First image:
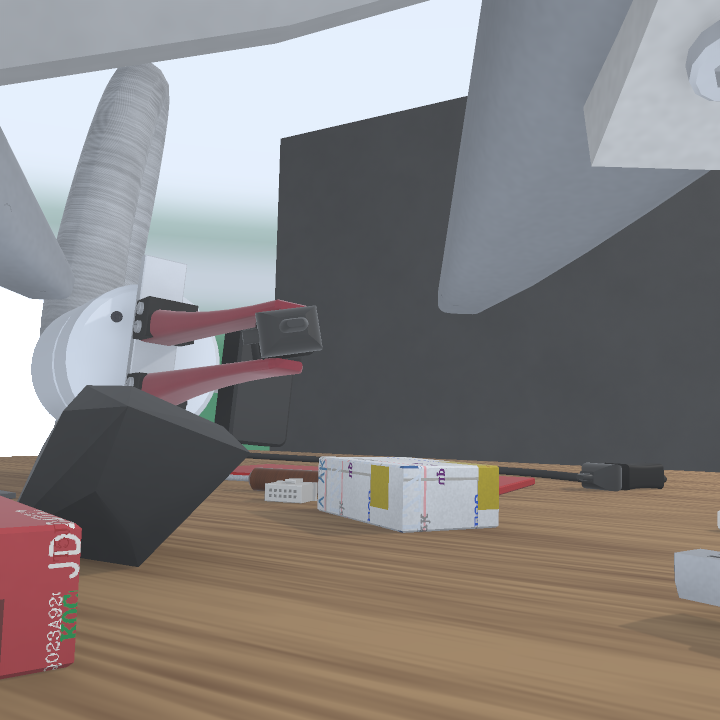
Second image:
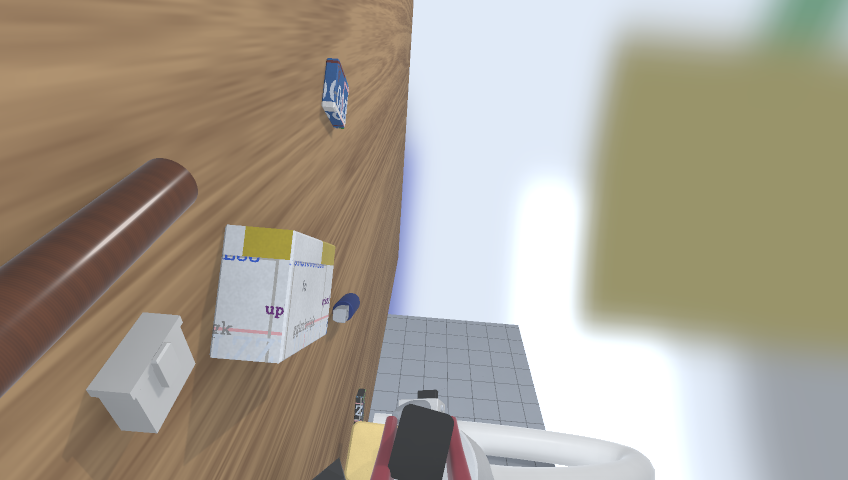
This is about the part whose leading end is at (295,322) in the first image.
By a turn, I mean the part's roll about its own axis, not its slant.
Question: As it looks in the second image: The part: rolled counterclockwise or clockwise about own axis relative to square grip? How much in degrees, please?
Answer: 14 deg clockwise
